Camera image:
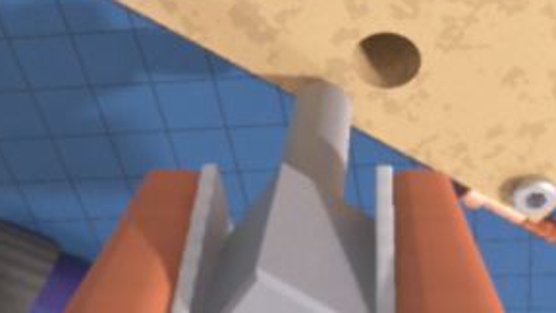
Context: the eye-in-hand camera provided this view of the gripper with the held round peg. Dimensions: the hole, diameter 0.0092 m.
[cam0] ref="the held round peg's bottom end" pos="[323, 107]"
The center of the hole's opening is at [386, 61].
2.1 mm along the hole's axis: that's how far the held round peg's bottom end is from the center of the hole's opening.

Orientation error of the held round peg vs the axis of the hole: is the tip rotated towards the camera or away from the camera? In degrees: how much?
13° away

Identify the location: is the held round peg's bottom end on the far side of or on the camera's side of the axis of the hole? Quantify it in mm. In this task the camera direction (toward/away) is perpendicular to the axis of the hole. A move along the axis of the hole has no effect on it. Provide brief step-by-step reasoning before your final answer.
Tip at [323, 107], hole at [386, 61]
Gap along the axis ≈ 2.1 mm
Pushed straight in, it lands at [324, 97]
Its miss has a component of 41.0 px away from the camera
Scale that way ≈ 5.99 px/mm
Offset = 41.0 / 5.99 = 6.8 mm
Final answer: 6.8 mm to the far side

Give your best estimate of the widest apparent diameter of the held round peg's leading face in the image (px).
57

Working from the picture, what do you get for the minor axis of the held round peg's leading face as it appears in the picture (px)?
51

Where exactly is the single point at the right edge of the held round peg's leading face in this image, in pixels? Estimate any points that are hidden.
[351, 109]

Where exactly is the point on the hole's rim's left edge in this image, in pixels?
[351, 58]

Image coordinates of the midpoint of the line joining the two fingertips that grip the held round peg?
[302, 208]

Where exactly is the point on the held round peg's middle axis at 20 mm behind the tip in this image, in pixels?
[307, 194]

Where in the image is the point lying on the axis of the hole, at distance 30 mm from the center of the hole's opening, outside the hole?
[381, 253]

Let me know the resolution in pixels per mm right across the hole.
7.7

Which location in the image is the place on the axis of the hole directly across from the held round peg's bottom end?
[386, 71]

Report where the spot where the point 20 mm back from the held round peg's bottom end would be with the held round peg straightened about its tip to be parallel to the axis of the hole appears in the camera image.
[305, 228]
